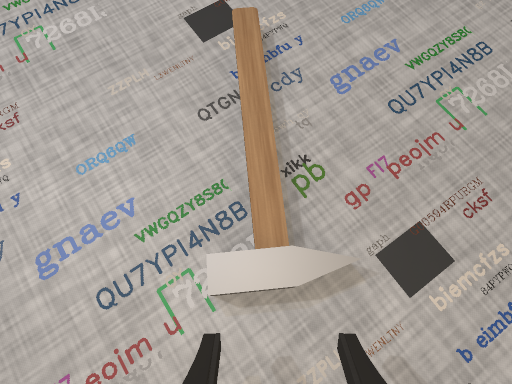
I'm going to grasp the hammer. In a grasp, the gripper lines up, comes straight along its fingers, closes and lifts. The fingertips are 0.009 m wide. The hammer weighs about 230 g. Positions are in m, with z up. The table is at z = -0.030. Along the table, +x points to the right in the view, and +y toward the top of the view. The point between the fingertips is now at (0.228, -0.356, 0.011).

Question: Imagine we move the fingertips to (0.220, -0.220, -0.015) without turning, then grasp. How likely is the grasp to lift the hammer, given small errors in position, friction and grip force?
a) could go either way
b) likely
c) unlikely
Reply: a

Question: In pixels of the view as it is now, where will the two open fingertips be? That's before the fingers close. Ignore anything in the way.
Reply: (221, 99) and (297, 99)

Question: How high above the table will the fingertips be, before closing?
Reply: 0.015 m
